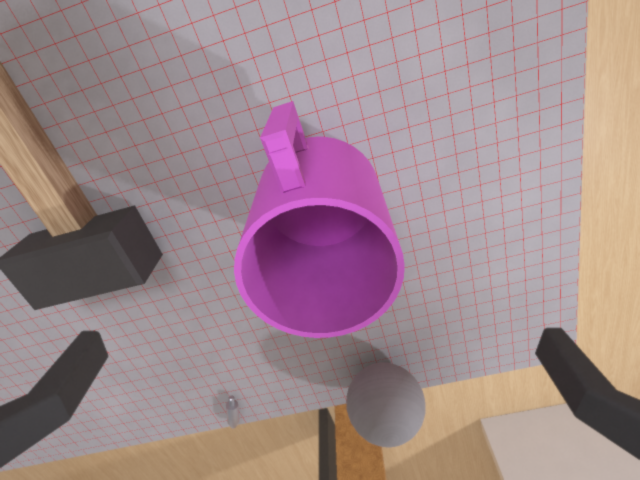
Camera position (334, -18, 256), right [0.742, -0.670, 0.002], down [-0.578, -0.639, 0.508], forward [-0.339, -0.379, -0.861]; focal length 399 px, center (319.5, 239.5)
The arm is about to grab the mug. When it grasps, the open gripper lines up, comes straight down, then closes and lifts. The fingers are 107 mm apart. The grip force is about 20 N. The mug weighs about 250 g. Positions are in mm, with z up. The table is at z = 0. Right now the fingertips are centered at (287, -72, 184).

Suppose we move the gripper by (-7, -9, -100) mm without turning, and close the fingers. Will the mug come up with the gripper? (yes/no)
no

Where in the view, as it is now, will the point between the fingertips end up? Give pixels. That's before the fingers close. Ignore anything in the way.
(322, 206)

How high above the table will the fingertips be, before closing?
84 mm
